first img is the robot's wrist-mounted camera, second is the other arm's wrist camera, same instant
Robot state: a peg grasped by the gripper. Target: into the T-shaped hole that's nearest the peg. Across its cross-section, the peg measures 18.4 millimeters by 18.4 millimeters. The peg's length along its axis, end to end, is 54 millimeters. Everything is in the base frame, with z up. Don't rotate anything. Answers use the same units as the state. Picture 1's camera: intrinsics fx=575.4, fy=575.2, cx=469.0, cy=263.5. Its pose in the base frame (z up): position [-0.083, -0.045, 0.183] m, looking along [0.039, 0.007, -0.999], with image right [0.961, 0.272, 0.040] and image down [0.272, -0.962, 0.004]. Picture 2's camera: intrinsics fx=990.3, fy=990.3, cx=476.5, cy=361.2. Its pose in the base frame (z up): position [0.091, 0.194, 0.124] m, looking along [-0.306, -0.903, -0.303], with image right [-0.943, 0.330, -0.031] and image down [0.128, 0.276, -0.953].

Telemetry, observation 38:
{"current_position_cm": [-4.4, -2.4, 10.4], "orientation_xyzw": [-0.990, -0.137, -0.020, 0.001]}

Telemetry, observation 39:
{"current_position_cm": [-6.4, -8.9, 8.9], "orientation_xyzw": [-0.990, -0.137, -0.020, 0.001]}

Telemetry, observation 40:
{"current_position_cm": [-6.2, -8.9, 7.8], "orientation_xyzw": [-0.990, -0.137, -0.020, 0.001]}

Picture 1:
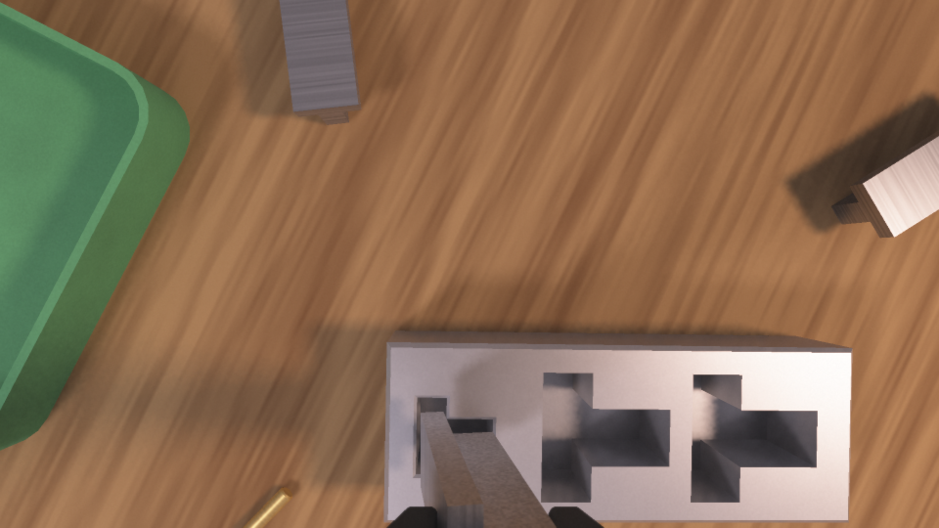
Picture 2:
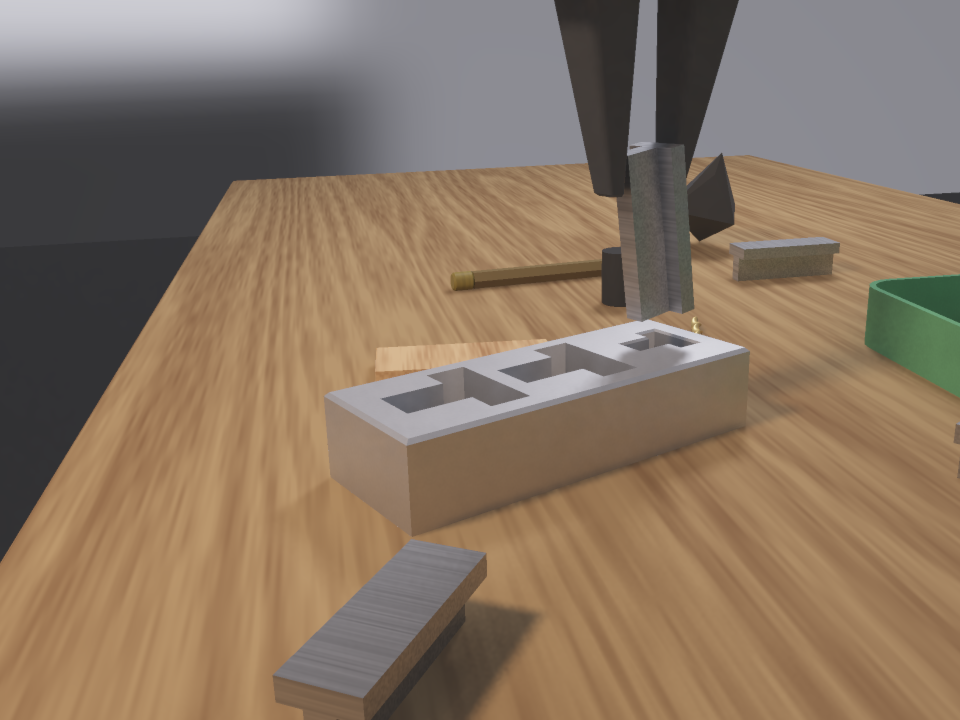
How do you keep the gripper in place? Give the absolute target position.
[-6.2, -8.9, 7.8]

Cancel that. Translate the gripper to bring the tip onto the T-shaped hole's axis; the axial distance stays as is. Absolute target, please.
[-6.2, -9.0, 7.8]
